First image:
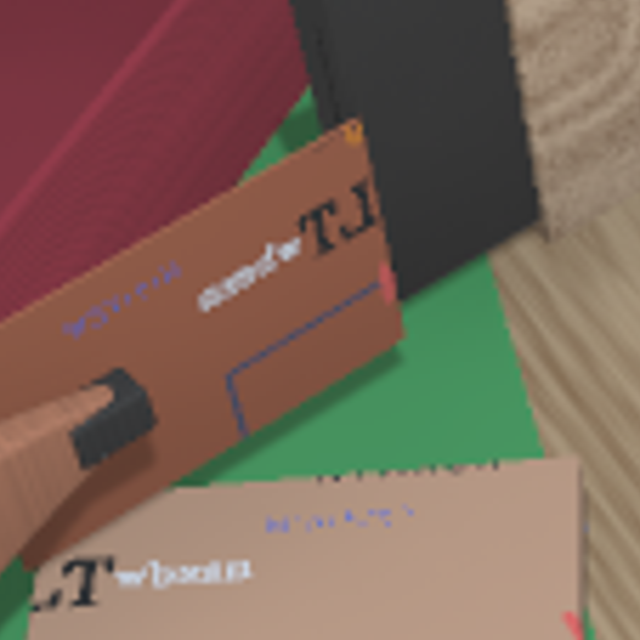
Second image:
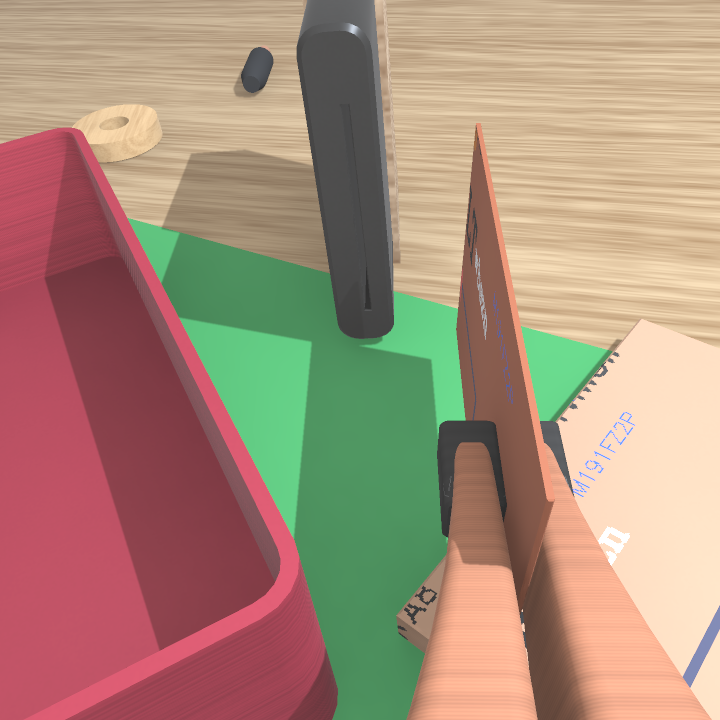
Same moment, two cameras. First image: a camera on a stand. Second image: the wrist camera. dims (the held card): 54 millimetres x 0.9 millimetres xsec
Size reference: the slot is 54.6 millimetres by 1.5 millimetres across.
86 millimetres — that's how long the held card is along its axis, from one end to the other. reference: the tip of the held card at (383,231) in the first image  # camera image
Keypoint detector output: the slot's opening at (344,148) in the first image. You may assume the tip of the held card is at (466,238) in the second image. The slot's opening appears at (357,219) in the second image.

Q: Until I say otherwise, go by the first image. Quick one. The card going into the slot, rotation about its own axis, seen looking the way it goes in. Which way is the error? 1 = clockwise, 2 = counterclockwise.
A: 1
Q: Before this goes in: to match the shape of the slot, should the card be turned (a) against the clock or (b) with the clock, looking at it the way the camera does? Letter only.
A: a
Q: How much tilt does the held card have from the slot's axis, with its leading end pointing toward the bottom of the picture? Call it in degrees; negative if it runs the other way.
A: -0.8
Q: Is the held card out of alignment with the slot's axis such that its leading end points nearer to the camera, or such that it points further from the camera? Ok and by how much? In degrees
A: Nearer, 1.0°
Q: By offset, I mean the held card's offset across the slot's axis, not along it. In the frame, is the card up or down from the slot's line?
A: It's down from the line in the frame.
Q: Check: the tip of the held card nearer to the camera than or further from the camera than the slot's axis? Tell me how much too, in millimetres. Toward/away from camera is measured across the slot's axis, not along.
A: Nearer, 17.9 mm
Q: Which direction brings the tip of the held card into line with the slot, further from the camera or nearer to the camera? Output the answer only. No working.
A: Further
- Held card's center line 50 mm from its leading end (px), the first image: (158,366)
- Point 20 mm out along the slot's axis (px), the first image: (257,197)
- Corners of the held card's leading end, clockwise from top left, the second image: (475,129), (479,129), (460,324), (456,324)
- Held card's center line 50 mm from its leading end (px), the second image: (490,411)
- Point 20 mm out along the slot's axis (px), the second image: (355,271)
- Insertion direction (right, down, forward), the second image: [0.01, -0.70, 0.72]
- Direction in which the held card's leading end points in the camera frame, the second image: [0.02, -0.71, 0.70]
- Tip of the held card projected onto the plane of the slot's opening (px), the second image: (463,215)
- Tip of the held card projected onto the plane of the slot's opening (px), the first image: (422,208)
